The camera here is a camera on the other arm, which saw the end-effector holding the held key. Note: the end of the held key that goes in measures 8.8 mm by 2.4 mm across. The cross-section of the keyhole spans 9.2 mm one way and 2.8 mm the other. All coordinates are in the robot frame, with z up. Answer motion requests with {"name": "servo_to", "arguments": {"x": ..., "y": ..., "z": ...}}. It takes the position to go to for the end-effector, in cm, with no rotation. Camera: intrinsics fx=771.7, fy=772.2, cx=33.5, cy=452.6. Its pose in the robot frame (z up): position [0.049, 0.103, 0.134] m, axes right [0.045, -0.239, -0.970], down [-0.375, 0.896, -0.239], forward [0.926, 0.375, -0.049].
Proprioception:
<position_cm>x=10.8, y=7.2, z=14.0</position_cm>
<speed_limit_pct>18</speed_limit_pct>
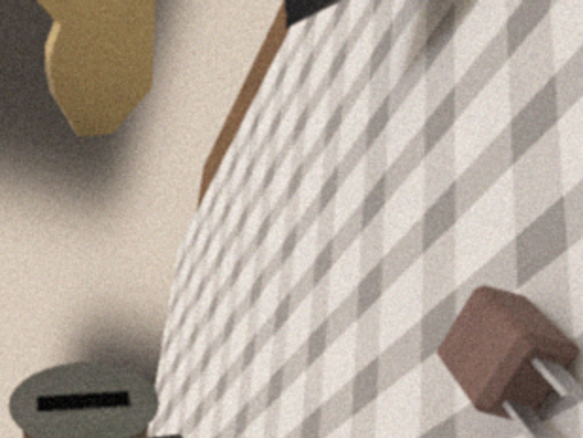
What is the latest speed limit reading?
18%
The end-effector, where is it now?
x=10.8, y=7.2, z=14.0
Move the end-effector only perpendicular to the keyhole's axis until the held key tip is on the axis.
{"name": "servo_to", "arguments": {"x": 10.7, "y": 7.2, "z": 14.1}}
